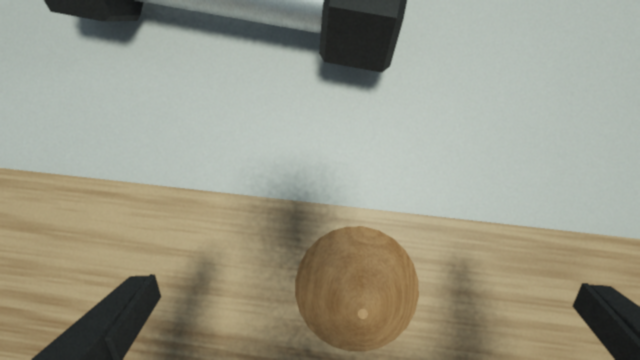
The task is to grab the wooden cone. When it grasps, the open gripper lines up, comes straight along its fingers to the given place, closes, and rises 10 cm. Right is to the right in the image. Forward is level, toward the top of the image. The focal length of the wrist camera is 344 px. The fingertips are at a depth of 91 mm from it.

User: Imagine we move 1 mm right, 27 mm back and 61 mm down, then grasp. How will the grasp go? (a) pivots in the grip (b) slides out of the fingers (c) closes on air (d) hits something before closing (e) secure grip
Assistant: b

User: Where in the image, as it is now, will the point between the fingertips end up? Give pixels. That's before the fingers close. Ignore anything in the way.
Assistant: [353, 317]
